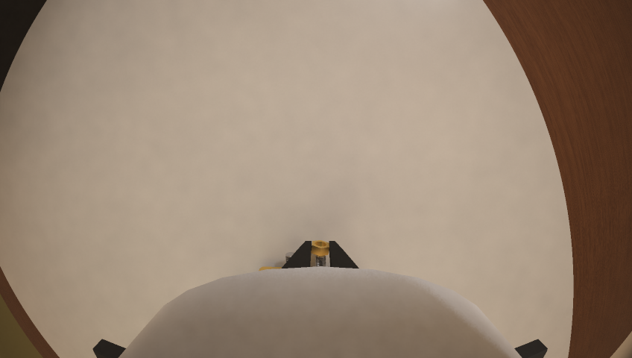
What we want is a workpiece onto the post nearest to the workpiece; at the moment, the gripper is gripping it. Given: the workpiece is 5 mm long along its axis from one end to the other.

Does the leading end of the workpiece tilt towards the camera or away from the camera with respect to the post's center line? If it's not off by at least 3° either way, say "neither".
neither
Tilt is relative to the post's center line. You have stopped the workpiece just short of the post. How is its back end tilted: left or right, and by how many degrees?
Right, 7°
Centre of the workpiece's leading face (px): x=319, y=252
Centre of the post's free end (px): x=320, y=254
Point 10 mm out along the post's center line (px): x=320, y=238
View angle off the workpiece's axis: 64°
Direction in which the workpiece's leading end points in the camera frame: [-0.12, 0.97, 0.20]
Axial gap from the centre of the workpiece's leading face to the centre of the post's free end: 2 mm
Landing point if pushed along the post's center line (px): x=319, y=254
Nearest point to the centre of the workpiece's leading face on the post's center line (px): x=320, y=252
